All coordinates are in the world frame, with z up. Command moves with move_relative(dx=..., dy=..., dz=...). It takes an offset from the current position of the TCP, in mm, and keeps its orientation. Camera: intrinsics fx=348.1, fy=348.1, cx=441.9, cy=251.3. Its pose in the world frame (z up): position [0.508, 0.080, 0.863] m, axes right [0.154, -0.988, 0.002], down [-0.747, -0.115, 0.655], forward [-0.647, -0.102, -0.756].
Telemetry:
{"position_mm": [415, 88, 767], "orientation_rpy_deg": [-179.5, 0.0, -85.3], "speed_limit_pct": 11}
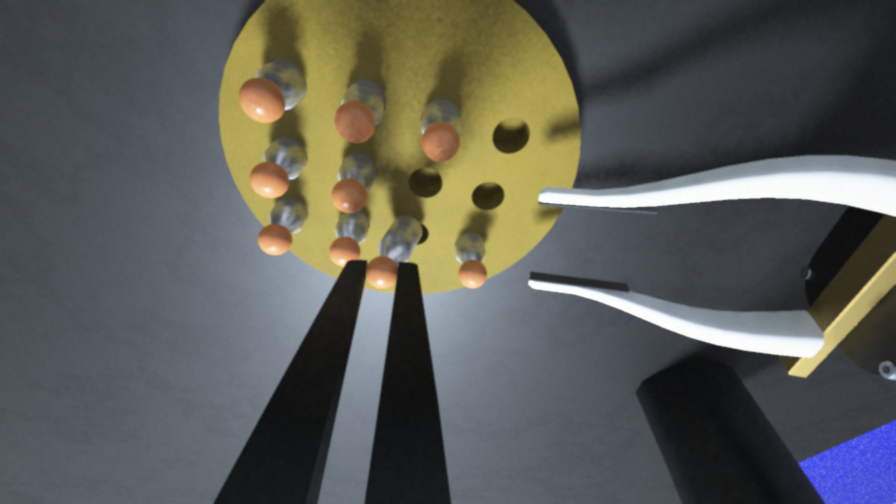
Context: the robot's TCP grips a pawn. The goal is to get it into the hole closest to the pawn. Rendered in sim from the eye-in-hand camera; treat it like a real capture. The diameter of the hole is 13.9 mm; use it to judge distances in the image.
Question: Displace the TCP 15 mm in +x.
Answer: move_relative(dx=15, dy=0, dz=0)
